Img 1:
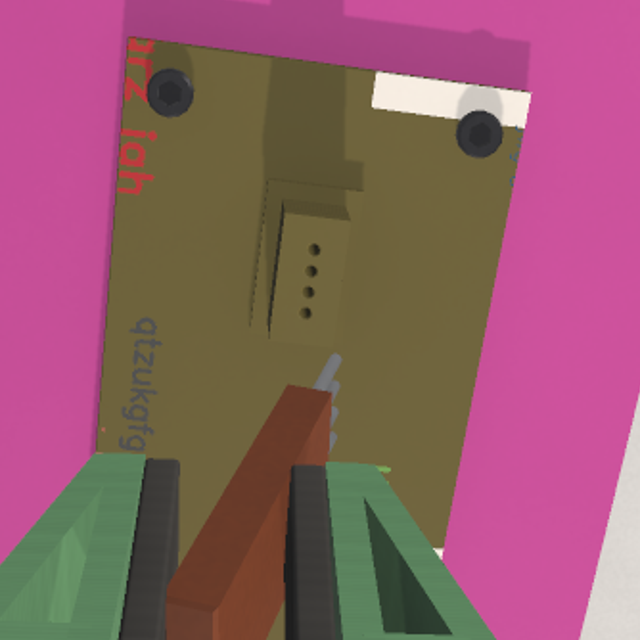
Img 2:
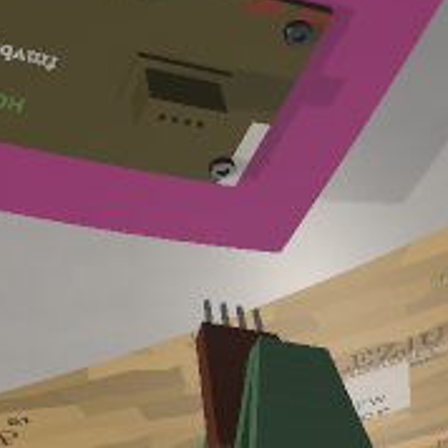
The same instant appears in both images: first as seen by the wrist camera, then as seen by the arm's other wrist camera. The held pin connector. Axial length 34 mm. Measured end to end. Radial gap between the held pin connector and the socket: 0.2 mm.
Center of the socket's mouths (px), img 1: (309, 281)
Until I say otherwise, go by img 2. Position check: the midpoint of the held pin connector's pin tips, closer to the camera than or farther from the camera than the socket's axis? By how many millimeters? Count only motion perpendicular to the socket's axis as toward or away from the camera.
0.5 mm farther
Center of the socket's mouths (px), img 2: (182, 120)
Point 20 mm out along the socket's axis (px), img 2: (200, 200)
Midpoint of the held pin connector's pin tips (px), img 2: (231, 306)
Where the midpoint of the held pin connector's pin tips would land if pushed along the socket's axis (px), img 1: (310, 274)
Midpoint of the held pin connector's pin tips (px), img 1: (333, 398)
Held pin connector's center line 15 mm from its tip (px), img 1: (281, 497)
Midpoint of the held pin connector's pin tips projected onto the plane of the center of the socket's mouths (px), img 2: (186, 121)
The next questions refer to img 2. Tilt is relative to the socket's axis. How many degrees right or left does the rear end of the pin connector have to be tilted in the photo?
2° right.
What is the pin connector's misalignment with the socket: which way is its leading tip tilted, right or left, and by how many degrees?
Right, 2 degrees
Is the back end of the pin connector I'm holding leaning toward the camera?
Yes.
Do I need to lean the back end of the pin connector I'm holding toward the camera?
No.
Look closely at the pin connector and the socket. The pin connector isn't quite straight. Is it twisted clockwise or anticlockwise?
anticlockwise
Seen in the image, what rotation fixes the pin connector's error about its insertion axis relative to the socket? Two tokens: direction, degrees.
clockwise 4
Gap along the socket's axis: 42.4 mm
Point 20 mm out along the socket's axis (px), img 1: (318, 331)
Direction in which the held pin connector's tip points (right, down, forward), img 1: [0.27, -0.51, 0.82]
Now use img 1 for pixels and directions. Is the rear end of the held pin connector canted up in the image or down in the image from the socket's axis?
Down
